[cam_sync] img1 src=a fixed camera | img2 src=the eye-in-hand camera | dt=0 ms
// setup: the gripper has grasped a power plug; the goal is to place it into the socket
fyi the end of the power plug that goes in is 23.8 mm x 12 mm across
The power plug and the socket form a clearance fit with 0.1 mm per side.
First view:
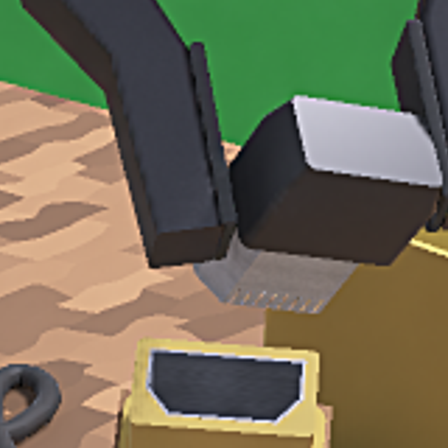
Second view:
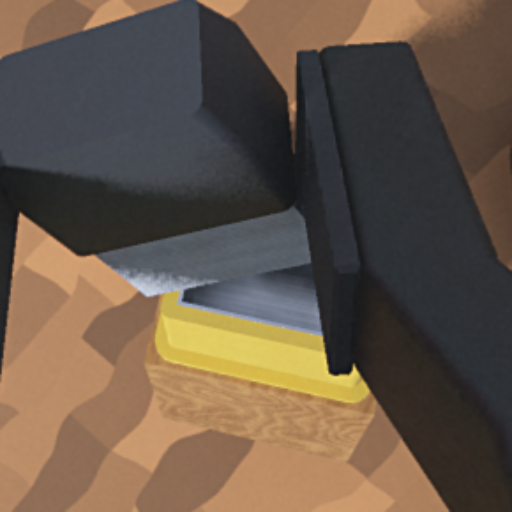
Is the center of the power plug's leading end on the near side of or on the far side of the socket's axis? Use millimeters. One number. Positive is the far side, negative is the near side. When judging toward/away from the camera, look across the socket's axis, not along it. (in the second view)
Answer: -2
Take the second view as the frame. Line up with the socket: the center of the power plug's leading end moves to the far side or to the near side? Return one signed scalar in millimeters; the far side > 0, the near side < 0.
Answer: 2
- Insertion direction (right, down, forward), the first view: [-0.13, 0.61, 0.78]
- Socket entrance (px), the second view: x=274, y=278
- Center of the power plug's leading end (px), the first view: x=262, y=277
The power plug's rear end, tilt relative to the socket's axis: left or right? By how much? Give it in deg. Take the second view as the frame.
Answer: Left, 23 degrees
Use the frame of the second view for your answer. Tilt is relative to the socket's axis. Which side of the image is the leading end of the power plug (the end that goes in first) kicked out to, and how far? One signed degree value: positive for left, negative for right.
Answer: -23°
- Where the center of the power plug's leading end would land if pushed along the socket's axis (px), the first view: x=256, y=374
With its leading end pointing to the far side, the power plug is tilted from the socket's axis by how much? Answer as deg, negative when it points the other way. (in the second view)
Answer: -4
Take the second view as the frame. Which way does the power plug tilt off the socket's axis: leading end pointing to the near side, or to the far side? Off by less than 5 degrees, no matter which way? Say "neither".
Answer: neither
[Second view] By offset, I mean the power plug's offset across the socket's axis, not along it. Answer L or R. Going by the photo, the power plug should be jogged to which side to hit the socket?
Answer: R
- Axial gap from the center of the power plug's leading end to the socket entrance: 24 mm
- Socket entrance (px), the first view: x=225, y=386
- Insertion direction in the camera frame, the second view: [0.08, 0.46, 0.89]
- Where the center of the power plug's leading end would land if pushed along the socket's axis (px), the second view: x=237, y=291
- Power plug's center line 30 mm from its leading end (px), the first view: x=351, y=163
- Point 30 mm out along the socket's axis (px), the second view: x=282, y=198
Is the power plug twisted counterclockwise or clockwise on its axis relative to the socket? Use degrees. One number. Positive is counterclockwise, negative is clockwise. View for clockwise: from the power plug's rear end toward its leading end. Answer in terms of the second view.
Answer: 16
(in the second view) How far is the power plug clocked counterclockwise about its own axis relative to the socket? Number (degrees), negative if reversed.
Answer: 16
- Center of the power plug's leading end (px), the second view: x=236, y=231
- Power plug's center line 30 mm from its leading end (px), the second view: x=118, y=110
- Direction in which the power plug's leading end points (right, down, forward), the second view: [0.45, 0.49, 0.74]
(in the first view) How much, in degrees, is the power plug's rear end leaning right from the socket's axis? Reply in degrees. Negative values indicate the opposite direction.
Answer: 23
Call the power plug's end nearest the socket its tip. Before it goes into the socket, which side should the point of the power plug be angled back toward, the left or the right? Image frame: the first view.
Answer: It should be angled back toward the right.
